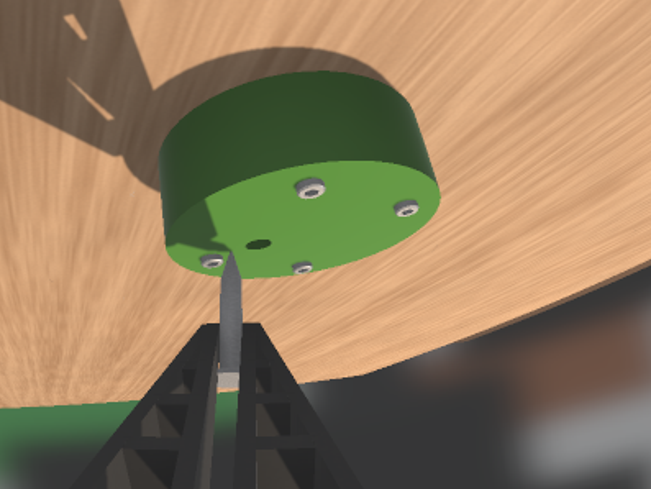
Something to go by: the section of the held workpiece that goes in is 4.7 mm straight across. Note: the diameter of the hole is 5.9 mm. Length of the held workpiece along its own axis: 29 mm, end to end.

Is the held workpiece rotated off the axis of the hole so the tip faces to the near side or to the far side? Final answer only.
far side
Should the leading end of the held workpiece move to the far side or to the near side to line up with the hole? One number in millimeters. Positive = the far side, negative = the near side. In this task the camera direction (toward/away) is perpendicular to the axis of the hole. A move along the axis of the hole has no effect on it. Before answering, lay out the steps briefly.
Tip at (231,252), hole at (258,244)
Gap along the axis ≈ 0.2 mm
Pushed straight in, it lands at (231,251)
Its miss has a component of 2.5 px to the far side
Scale that way ≈ 1.61 px/mm
Offset = 2.5 / 1.61 = 1.6 mm
So: -1.6
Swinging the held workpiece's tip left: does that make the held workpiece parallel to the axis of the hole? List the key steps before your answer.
Tip at (231,252)
20 mm back along its center line: (231,336)
If it were straight, that would be at (244,340)
The difference has a component of 11.7 px left
At about 4.83 px/mm, that's 11.7 / 4.83 = 2.4 mm
Its back end leans asin(2.4 / 20) = 7° that way, so its tip points right
So: yes
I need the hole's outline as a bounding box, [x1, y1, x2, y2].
[245, 239, 271, 249]
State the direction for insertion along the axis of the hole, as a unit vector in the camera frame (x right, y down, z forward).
[-0.15, -0.94, 0.32]
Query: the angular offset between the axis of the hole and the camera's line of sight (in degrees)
69 degrees
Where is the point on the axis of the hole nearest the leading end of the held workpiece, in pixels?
(258,245)
